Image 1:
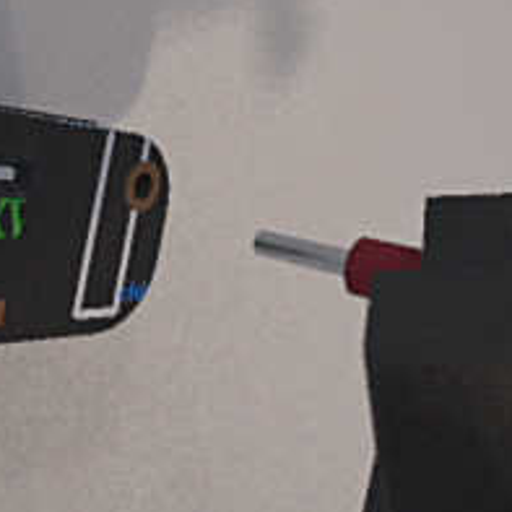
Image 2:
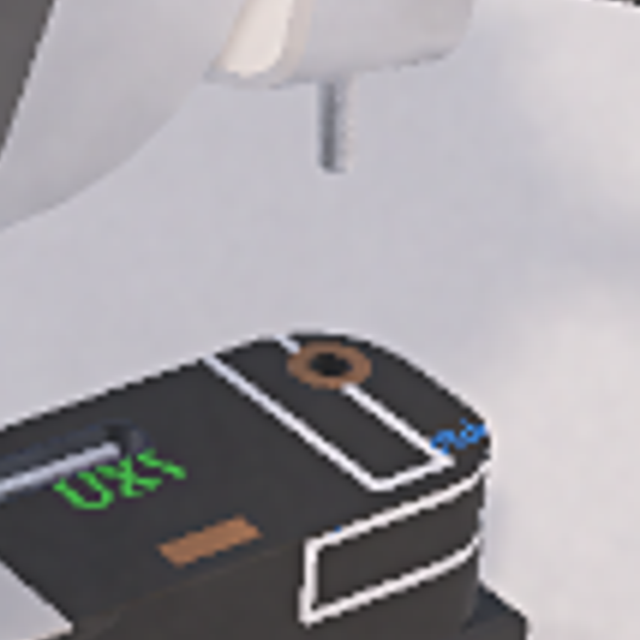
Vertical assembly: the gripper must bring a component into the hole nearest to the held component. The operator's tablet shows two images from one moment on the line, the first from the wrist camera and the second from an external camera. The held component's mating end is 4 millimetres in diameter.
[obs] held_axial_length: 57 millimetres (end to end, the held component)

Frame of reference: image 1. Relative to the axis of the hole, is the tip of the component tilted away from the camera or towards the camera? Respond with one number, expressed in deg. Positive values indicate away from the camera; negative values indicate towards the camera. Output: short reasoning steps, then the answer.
If it were straight, the component would be seen about 57° from end-on
It's seen about 54° from end-on
Its tail end leans 57 - 54 = 3° towards the camera, so its tip points away from the camera
Answer: 3
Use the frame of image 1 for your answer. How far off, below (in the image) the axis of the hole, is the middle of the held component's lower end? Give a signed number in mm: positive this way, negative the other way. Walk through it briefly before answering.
Tip at (258, 242), hole at (143, 186)
Gap along the axis ≈ 27.4 mm
Pushed straight in, it lands at (119, 210)
Its miss has a component of 28.9 px down in the image
Scale that way ≈ 6.15 px/mm
Offset = 28.9 / 6.15 = 4.7 mm
Answer: 4.7
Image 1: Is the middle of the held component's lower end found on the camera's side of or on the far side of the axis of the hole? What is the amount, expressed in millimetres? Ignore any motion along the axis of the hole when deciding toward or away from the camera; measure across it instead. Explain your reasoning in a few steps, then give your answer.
Image 1: tip at (258, 242), hole at (143, 186)
Image 2: tip at (336, 167), hole at (329, 365)
Let g be the gap along the axis, d the offset away from image 1's camera, and s the offset downward in image 1
s ≈ 4.7 mm
In image 1 it looks 18.4 mm out along the axis: 0.77 g + 0.64 d - 0.01 s = 18.4
In image 2 it looks -0.8 mm across the axis (right is positive): 0.83 d + 0.56 s = -0.8
Solving: g = 27.4 mm, d = -4.1 mm
Answer: Camera's side, 4.1 mm
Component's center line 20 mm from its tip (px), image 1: (371, 268)
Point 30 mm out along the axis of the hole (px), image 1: (293, 218)
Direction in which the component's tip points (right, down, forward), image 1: [-0.86, -0.10, 0.50]
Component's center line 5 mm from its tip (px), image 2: (337, 124)
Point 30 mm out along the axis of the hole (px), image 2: (347, 115)
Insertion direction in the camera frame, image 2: [-0.02, 0.86, 0.51]
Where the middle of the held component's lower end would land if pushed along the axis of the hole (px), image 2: (319, 396)
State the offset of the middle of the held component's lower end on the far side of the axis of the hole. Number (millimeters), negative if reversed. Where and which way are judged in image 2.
-6.2
